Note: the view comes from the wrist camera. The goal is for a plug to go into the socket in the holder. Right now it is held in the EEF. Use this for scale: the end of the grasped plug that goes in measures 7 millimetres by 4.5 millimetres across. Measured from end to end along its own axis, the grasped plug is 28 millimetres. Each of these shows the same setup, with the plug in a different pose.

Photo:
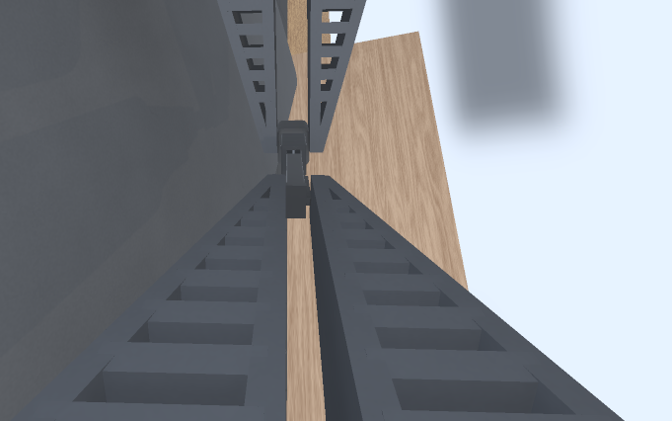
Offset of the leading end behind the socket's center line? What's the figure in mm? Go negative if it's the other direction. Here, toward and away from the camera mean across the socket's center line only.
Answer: -0.1

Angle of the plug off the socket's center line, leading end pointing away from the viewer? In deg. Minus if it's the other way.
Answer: 3

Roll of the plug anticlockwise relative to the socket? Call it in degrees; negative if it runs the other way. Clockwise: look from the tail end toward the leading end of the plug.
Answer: -2

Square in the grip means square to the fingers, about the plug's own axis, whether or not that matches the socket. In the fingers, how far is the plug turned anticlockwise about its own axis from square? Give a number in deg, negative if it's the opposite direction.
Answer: 0

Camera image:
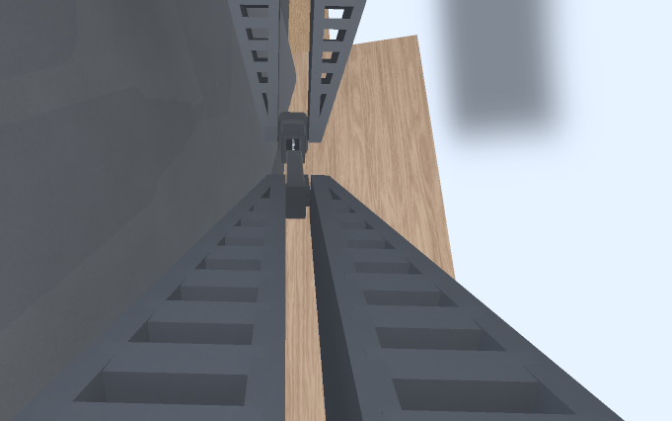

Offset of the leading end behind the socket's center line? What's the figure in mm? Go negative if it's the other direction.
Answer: 0.0

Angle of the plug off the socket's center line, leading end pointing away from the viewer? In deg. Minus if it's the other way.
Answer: 0

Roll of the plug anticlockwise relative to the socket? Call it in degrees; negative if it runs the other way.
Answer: 0

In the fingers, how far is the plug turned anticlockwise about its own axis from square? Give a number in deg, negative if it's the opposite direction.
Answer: 0

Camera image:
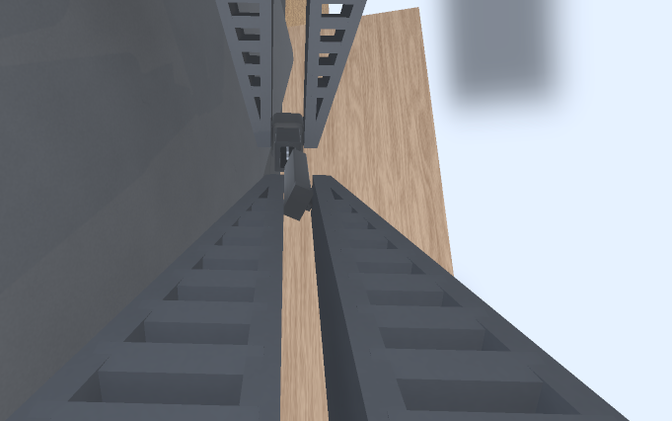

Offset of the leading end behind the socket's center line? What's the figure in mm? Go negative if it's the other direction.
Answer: 0.2

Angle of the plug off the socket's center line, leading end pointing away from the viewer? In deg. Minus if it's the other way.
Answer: 4

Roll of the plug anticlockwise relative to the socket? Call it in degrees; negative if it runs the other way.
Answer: -23

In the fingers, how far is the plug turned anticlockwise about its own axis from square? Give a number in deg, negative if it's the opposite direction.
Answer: -23

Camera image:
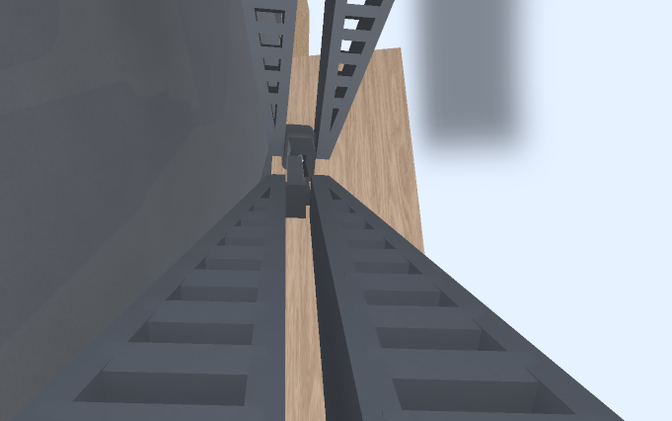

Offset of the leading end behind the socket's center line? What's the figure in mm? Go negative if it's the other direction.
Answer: -0.6

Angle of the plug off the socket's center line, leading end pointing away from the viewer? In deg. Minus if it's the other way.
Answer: 4

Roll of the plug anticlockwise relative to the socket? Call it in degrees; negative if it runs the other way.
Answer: 4

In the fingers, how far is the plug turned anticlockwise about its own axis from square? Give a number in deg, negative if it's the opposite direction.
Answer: 0

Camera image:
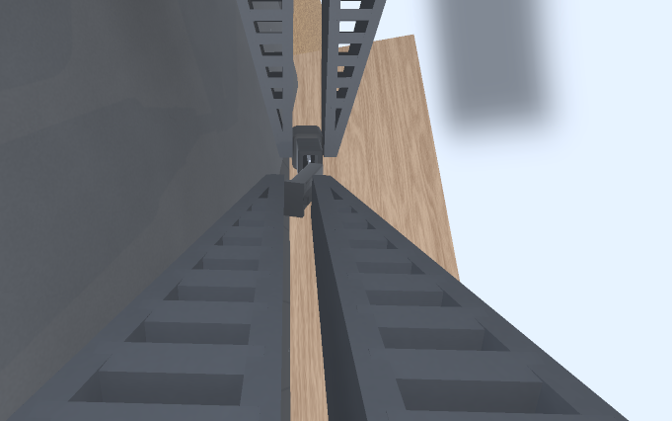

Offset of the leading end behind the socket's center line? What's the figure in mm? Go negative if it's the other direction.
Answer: -0.3

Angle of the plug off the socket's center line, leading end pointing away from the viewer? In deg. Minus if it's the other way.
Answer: 13

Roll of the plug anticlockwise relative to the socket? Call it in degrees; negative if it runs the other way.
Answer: -1

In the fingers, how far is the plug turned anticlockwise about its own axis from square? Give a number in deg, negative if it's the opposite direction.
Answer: -1
